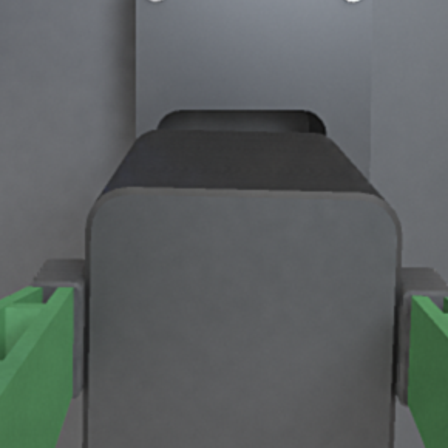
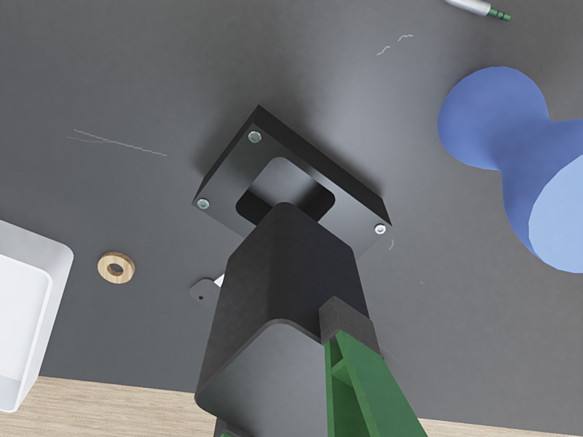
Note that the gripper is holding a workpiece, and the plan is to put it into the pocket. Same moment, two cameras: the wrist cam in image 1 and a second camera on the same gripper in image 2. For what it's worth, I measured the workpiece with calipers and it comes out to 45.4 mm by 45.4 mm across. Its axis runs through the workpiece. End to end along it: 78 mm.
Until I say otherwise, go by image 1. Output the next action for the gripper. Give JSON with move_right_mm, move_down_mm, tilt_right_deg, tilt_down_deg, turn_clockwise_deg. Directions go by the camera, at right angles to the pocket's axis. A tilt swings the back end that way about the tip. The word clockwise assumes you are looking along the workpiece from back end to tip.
{"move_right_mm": 6.2, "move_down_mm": 0.7, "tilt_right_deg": 3, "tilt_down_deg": -1, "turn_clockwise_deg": -1}
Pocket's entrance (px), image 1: (241, 195)
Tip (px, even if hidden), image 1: (234, 234)
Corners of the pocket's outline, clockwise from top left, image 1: (155, 109), (327, 109), (325, 278), (155, 280)
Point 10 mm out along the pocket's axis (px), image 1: (244, 200)
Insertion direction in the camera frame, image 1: [-0.05, -0.07, 1.00]
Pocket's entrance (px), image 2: (285, 203)
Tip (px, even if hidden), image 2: (290, 257)
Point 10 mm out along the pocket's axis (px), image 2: (284, 212)
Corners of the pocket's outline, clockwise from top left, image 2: (277, 152), (340, 198), (291, 249), (230, 209)
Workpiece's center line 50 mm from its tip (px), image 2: (289, 332)
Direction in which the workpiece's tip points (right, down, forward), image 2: [0.00, -0.46, 0.89]
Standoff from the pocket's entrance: 61 mm
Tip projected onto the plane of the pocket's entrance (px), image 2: (292, 197)
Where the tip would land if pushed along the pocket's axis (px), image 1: (218, 192)
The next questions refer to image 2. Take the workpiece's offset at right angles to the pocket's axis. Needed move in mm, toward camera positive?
-5 mm
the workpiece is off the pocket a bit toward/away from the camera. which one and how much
toward, 5 mm
